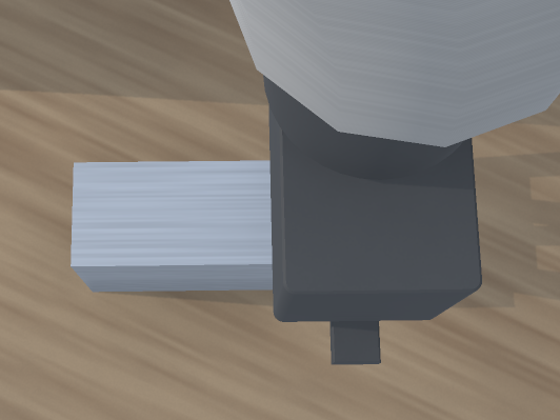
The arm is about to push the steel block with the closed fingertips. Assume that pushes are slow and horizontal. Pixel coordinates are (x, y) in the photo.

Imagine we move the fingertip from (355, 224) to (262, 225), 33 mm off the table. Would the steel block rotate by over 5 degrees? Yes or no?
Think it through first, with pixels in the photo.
In the photo, it goes mostly left.
The center of mass is at (182, 230).
The push's line passes through the center of mass.
Pushing left, through the center of mass, slides it with almost no turn.
Answer: No
